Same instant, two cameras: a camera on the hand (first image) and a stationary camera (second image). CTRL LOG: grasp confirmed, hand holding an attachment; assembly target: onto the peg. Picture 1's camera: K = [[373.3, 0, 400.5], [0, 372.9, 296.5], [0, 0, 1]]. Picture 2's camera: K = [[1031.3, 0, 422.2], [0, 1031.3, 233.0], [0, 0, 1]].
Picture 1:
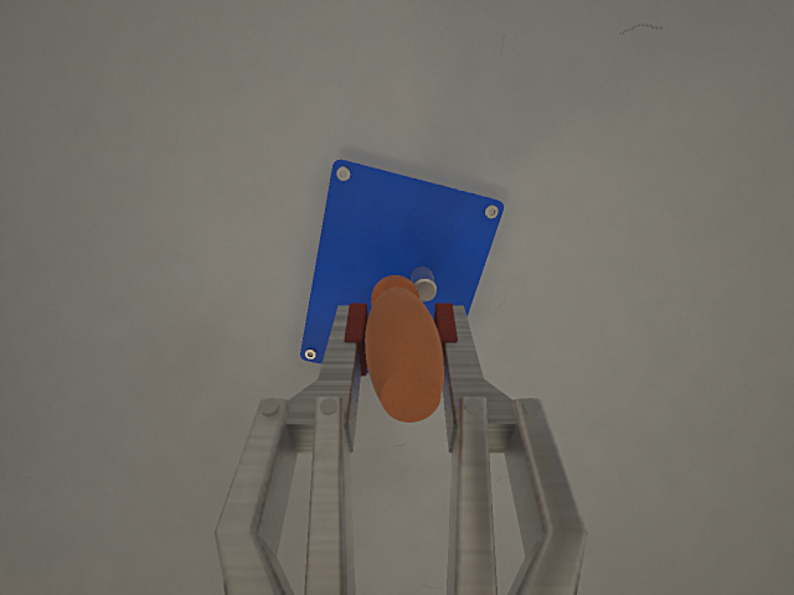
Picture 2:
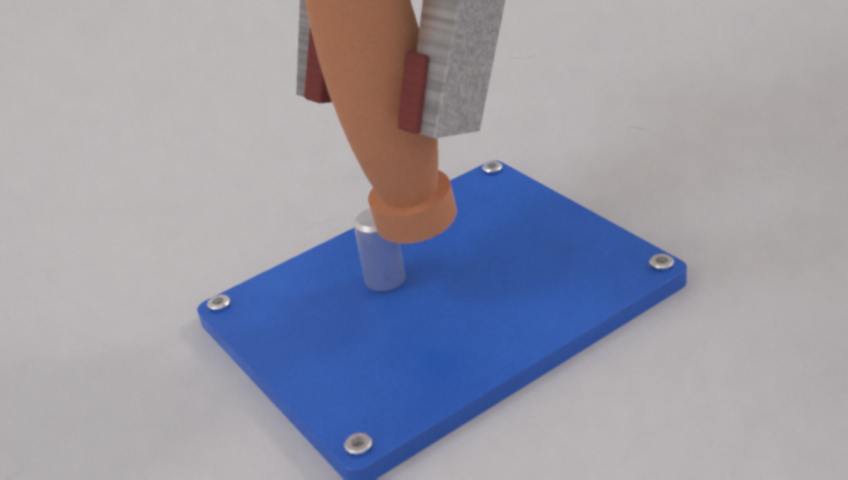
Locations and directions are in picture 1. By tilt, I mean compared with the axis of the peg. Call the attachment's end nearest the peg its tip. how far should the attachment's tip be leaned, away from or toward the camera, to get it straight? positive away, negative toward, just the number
-4.4°

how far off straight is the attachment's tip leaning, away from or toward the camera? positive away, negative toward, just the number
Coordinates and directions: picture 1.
+4.4°

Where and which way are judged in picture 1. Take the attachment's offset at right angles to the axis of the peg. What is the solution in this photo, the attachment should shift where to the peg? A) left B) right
B

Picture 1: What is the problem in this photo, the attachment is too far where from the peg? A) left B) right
A

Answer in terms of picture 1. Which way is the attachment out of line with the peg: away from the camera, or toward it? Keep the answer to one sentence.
It is out of line away from the camera.

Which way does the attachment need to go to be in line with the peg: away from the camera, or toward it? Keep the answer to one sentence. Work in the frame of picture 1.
It needs to go toward the camera.
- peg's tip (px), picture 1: (424, 291)
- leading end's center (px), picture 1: (395, 297)
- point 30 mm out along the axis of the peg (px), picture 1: (430, 319)
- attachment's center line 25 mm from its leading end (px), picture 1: (398, 317)
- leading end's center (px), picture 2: (416, 218)
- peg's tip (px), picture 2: (373, 217)
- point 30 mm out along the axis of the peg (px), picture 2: (354, 111)
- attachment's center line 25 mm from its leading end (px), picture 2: (392, 132)
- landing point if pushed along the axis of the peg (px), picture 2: (417, 227)
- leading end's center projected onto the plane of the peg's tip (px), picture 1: (395, 295)

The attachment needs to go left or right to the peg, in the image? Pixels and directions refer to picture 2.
Left

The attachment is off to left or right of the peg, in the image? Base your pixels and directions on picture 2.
Right
